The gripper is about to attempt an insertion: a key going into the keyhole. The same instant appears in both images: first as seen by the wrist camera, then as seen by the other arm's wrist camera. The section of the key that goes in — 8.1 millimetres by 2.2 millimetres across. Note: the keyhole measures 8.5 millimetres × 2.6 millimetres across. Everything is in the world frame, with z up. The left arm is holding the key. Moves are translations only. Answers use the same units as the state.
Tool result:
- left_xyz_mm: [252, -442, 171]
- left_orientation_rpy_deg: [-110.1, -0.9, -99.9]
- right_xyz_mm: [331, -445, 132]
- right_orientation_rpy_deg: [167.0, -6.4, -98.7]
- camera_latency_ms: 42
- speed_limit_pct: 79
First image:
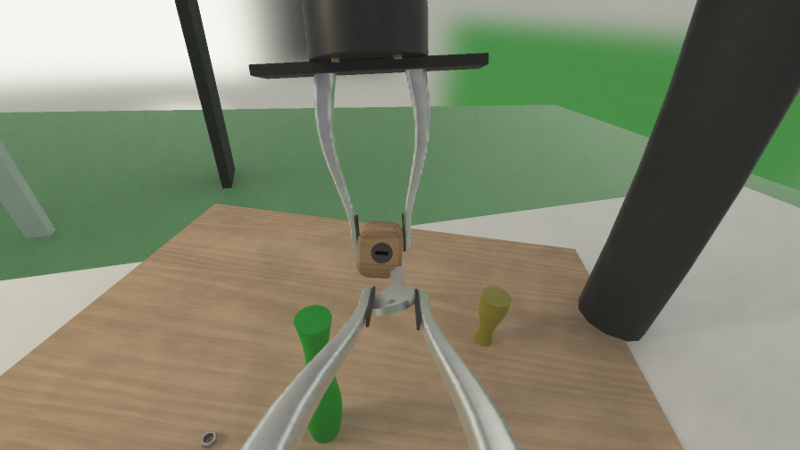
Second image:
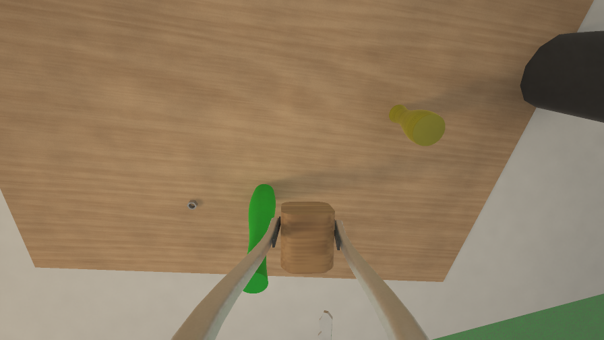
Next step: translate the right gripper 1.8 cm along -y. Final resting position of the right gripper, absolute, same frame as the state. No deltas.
[331, -463, 132]

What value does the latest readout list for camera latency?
42 ms
